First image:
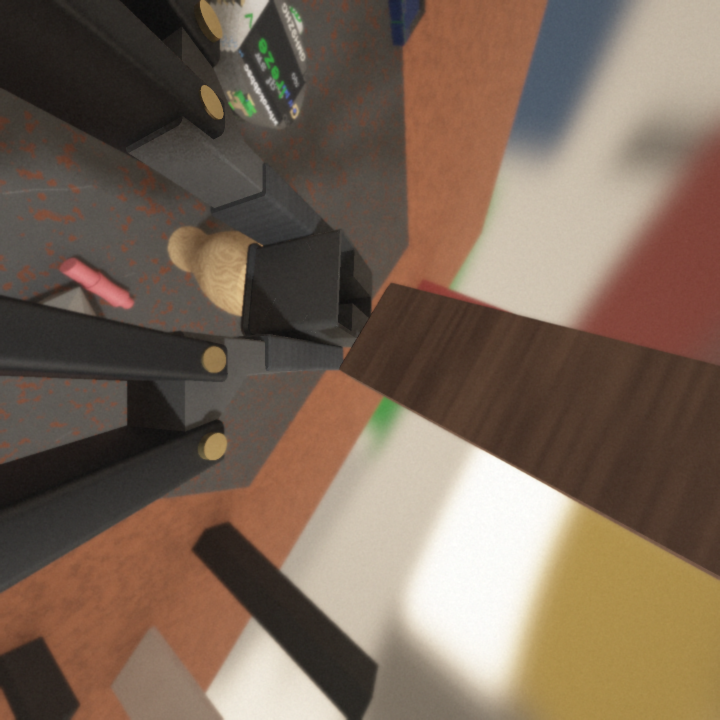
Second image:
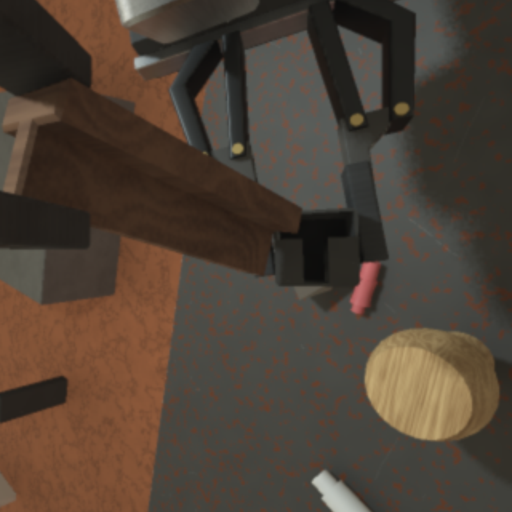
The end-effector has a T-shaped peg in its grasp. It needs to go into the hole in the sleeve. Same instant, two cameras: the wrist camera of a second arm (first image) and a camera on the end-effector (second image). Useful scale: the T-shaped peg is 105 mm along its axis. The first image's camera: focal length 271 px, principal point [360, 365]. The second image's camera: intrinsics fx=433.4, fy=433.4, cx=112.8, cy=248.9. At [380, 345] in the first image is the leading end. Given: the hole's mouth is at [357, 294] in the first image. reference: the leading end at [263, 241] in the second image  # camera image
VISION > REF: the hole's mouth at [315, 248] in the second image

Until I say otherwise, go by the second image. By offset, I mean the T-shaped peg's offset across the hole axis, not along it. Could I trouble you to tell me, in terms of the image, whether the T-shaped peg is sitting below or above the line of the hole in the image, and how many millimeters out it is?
Above, 2.6 mm

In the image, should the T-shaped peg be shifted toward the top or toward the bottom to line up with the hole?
Toward the bottom

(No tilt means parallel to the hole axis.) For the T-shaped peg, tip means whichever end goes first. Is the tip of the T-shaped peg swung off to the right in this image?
Yes.

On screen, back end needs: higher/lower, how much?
Lower, 10.3°

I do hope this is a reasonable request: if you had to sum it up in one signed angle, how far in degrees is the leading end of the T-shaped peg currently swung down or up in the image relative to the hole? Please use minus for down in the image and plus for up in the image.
-10.3°

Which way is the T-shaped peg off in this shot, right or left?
It's off to the left.

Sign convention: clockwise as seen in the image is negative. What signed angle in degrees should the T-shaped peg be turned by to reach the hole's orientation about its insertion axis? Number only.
11.5
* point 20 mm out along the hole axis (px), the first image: [419, 286]
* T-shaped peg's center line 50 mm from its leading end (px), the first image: [584, 430]
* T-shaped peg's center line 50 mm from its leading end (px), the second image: [178, 206]
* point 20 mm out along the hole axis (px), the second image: [317, 246]
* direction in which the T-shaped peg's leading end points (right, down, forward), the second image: [0.74, 0.20, 0.64]
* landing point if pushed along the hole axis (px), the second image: [264, 242]
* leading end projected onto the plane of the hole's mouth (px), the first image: [352, 346]

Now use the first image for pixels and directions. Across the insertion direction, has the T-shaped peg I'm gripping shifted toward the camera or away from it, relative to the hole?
It has shifted toward the camera.

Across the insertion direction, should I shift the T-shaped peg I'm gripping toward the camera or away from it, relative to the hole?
I should shift it away from the camera.
